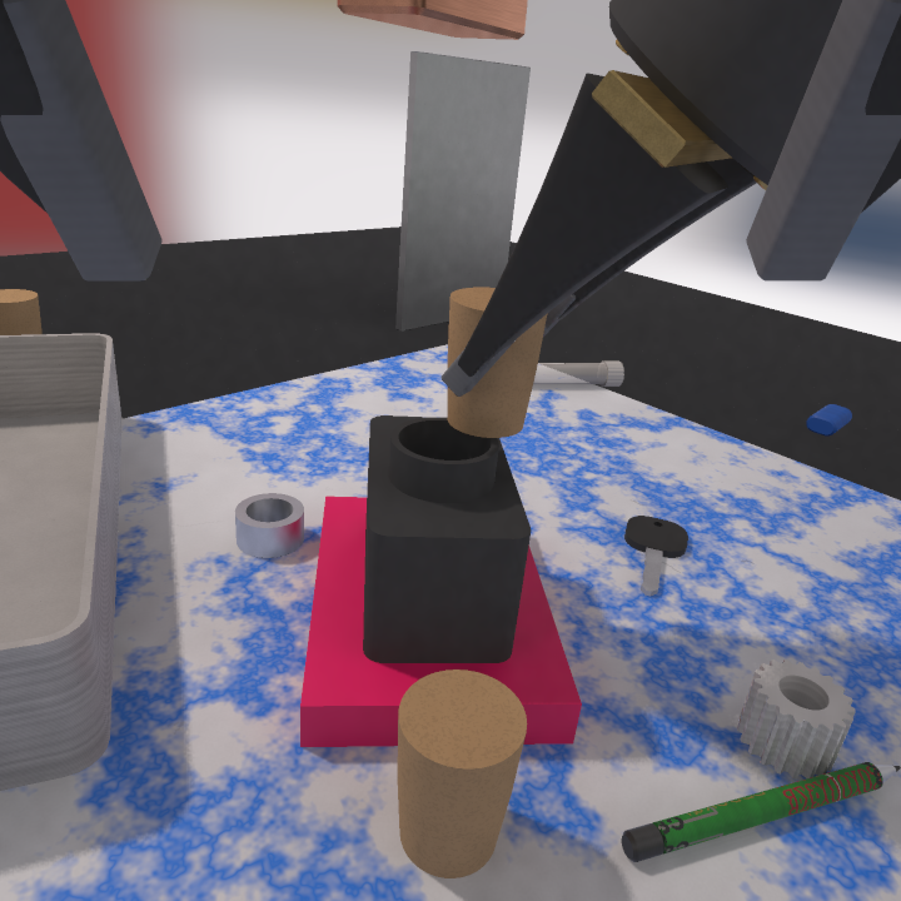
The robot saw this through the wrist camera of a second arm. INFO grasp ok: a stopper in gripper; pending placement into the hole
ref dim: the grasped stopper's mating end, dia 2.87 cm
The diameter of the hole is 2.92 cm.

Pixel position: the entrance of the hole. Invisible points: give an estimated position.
(445, 439)
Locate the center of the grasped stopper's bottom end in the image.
(485, 421)
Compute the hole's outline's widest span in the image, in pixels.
93
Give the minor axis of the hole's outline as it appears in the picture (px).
40
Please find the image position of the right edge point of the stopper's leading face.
(523, 425)
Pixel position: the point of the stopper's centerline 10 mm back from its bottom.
(488, 393)
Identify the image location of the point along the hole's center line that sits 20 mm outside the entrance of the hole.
(450, 379)
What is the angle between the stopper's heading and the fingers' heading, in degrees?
34
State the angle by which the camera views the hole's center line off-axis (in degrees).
65
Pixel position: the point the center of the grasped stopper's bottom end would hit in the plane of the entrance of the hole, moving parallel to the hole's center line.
(485, 424)
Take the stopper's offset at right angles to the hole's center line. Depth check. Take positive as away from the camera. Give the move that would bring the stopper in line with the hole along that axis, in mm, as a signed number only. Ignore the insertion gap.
-14.7
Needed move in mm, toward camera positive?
14.7 mm
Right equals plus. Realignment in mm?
-12.3 mm
